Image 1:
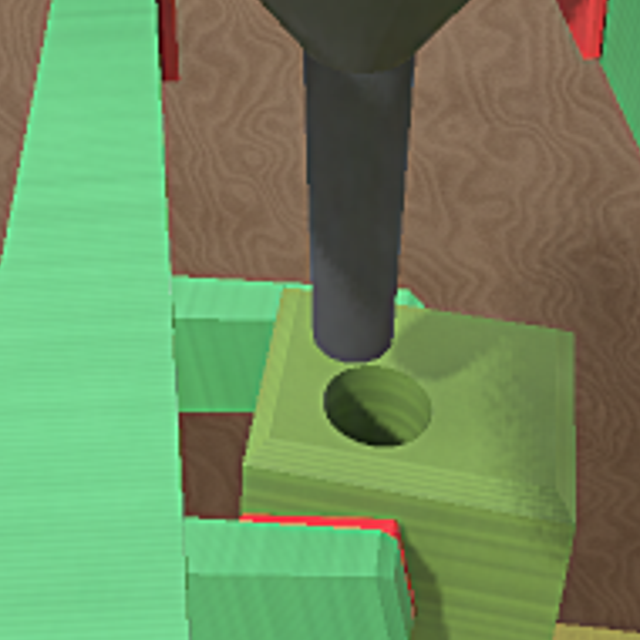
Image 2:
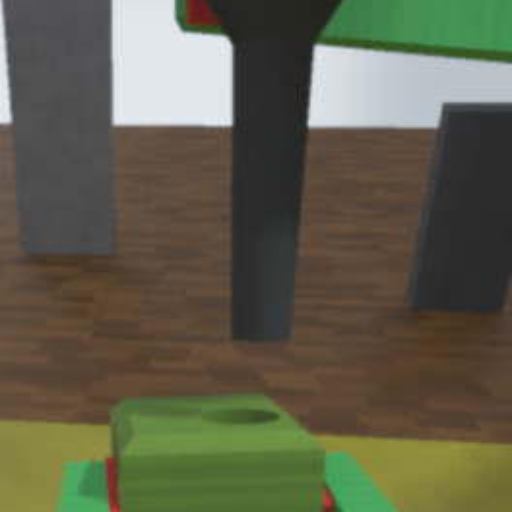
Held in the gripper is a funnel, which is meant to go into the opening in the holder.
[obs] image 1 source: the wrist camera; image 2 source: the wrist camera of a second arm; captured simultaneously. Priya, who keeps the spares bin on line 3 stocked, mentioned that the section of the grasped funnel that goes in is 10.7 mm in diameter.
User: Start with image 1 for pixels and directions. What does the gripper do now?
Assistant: Swing the funnel's back end 3° right, pivoting on its leading end. Shift the funnel 3.4 mm right and 2.1 mm to the far side. Then guide it straight in.
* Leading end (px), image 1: (352, 334)
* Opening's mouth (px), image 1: (377, 405)
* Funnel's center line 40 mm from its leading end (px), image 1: (359, 23)
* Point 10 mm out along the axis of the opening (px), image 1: (384, 339)
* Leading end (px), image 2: (260, 337)
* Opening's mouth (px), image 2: (240, 416)
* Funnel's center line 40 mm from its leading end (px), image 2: (274, 27)
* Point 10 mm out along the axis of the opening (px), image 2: (241, 350)
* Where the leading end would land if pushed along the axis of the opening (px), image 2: (258, 419)
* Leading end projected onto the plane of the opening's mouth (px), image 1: (345, 414)

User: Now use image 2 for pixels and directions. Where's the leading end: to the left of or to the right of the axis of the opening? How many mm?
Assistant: Right, 2.8 mm

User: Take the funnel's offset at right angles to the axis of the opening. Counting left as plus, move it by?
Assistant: 2.8 mm
